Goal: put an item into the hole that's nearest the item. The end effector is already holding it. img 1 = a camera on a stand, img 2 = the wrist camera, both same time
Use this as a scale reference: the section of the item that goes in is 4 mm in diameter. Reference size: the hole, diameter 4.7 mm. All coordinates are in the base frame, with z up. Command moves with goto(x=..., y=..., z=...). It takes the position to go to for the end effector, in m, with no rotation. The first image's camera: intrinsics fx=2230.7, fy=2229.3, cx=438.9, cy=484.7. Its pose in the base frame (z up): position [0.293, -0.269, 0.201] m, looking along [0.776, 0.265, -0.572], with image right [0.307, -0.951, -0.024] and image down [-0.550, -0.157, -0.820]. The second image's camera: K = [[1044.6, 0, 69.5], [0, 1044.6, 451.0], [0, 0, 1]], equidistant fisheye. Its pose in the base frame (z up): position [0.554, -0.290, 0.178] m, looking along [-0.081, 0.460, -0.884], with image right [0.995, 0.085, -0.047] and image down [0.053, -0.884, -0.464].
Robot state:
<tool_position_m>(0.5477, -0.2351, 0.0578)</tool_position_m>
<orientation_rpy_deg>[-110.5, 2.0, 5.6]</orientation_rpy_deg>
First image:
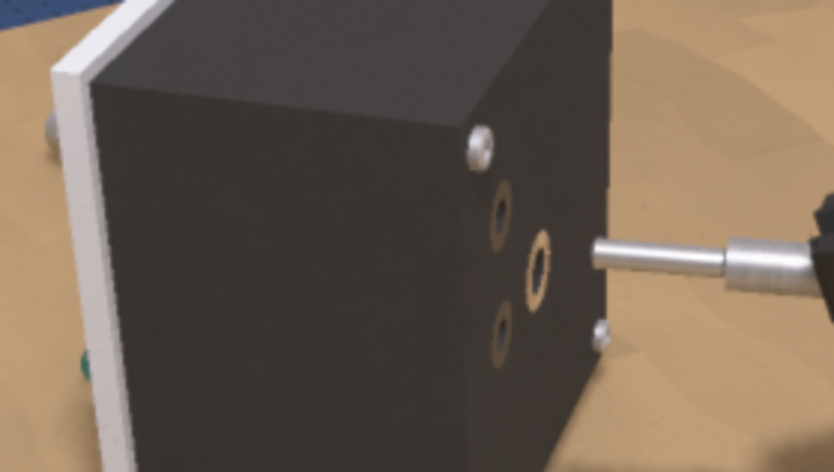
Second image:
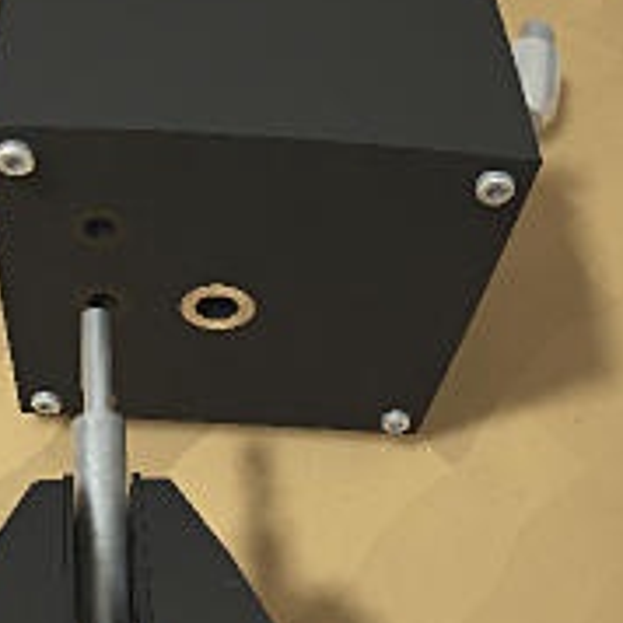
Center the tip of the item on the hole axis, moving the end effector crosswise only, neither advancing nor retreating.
goto(x=0.5475, y=-0.2351, z=0.0615)
